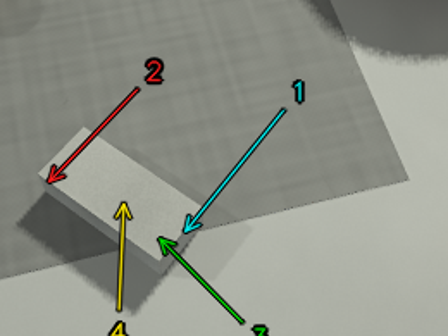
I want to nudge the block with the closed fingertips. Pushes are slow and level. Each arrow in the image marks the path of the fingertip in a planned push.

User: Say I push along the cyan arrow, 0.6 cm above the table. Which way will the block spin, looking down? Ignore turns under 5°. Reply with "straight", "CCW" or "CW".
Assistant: CW
